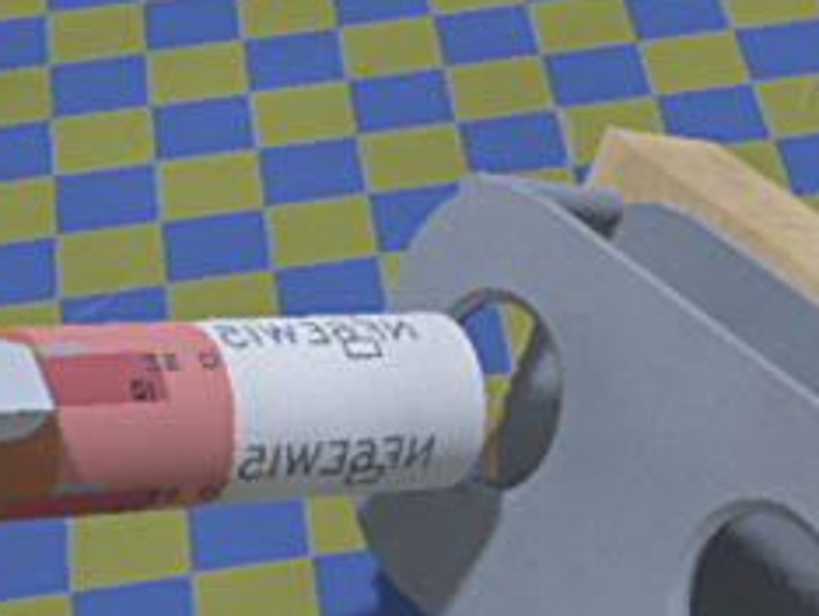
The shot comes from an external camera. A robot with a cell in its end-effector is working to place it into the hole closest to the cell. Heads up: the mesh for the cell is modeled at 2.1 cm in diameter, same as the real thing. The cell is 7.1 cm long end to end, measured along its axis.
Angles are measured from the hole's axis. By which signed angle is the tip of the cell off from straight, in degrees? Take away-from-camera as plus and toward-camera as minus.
-9°
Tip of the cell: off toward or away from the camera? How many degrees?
Toward, 9°
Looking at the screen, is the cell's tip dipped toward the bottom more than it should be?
No
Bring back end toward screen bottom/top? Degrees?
Toward screen top, 5°
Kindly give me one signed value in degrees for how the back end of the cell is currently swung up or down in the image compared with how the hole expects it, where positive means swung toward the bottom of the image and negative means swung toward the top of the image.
+5°
